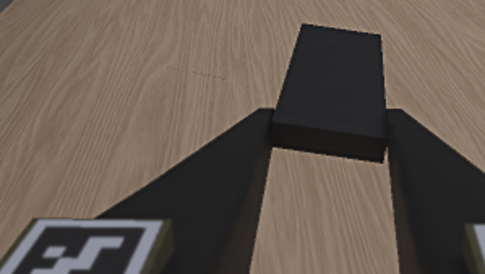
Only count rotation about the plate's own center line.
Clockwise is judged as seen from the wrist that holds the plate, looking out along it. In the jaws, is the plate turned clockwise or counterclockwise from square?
clockwise

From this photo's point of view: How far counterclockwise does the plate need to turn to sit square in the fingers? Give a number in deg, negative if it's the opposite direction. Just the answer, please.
+8

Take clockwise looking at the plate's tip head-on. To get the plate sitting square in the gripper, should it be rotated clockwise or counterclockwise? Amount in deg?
clockwise, 8°

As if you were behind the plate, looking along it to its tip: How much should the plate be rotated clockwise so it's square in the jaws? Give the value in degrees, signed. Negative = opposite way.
-8
